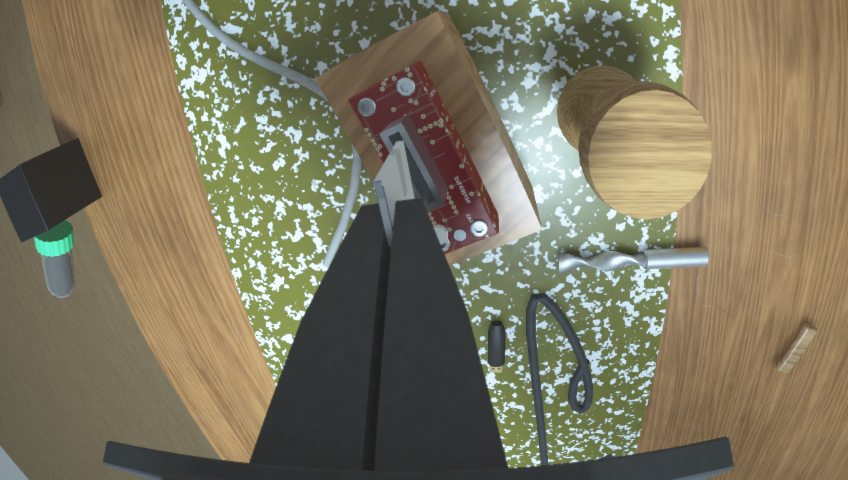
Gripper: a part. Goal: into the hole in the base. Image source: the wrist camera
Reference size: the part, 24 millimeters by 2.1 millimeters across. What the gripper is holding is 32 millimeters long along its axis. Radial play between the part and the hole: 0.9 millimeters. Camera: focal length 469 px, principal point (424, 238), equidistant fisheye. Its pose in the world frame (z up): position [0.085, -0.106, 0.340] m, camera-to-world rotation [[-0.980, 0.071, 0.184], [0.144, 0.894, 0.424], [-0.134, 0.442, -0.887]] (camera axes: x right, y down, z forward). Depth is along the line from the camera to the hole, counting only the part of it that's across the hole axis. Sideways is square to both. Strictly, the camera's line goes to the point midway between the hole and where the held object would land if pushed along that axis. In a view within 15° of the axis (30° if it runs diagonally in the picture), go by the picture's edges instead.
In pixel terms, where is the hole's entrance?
(412, 169)

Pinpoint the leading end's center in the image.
(407, 178)

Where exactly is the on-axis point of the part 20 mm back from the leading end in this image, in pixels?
(396, 206)

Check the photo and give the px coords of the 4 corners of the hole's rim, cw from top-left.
(387, 136), (398, 131), (436, 201), (425, 205)

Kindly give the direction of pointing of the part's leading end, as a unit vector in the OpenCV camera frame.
[0.11, -0.48, 0.87]

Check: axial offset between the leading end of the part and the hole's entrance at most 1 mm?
no

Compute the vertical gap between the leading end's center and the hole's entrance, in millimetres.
10.1

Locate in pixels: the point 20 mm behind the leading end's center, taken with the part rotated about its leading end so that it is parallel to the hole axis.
(394, 204)

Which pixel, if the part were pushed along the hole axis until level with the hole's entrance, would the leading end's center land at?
(412, 168)

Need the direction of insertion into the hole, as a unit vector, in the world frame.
[0.00, 0.00, -1.00]

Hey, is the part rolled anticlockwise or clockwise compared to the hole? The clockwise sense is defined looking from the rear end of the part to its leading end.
clockwise

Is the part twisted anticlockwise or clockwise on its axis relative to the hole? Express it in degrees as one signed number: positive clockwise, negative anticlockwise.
18

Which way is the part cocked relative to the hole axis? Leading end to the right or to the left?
left

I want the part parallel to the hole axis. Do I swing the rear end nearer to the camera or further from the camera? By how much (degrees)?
1 deg nearer

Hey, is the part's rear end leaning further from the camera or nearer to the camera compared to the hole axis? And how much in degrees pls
1 deg further

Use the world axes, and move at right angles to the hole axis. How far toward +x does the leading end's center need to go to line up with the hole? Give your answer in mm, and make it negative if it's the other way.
0.1

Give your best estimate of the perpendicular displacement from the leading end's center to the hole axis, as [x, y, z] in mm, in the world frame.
[0.1, 0.2, 0.0]
